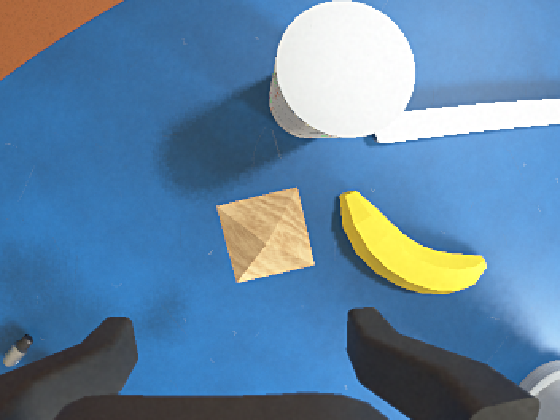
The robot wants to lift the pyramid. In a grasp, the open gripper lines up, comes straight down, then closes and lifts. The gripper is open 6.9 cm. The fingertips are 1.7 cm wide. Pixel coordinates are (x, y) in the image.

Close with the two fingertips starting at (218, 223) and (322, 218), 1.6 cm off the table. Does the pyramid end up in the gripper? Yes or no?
No
